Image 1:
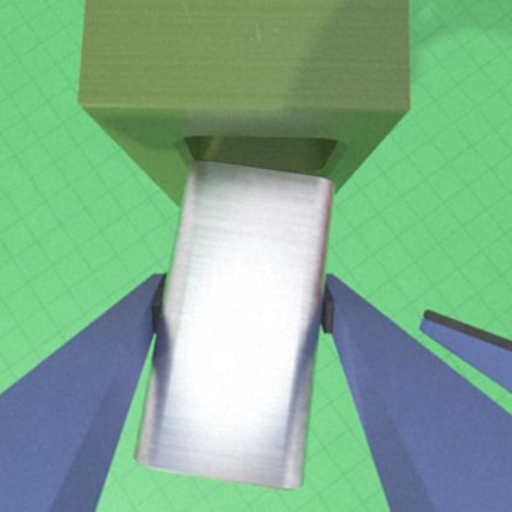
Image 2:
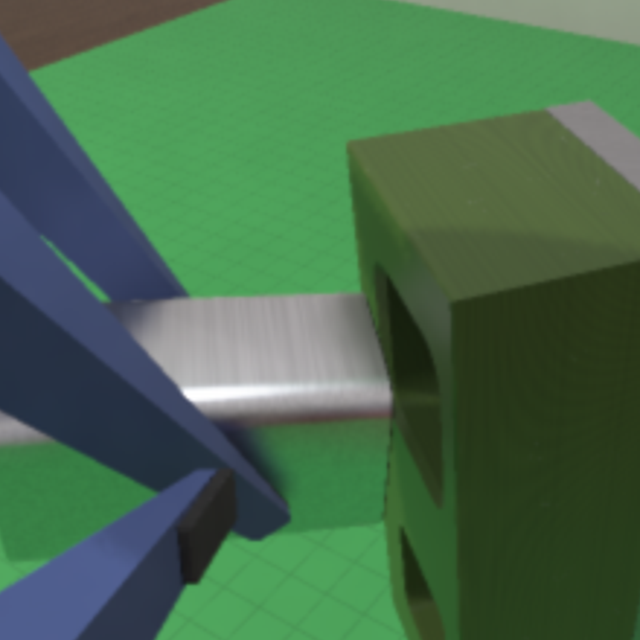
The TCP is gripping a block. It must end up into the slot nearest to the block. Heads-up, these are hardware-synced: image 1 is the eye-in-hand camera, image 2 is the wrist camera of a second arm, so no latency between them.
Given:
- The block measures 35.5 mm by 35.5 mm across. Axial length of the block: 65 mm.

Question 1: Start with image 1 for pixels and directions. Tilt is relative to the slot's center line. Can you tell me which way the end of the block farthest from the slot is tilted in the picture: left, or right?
Left
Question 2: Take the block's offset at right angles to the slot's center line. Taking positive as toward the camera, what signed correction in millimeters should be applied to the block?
+3 mm
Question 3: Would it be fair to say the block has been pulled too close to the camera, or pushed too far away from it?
pushed
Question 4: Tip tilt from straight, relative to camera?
7.4° away from the camera.
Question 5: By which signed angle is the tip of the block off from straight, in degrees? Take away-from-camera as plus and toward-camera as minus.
+7.4°
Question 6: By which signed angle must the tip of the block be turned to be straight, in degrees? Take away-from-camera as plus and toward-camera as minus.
-7.4°
